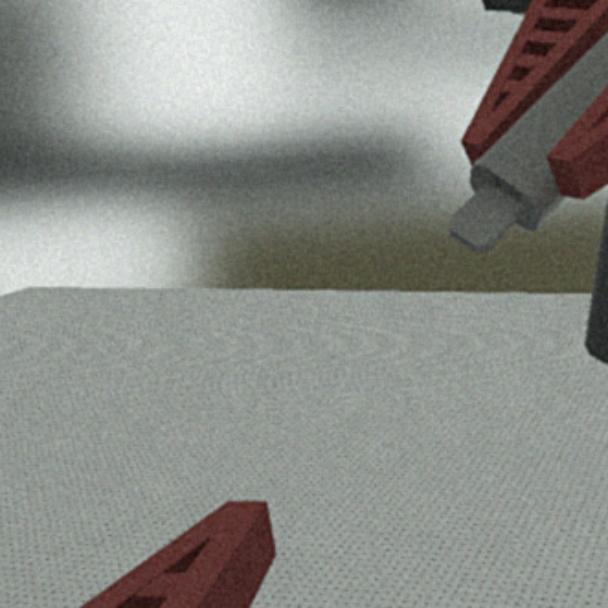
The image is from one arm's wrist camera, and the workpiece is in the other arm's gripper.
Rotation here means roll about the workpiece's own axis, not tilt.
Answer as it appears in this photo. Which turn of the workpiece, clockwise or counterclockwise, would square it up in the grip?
counterclockwise

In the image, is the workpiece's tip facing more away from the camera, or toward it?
toward
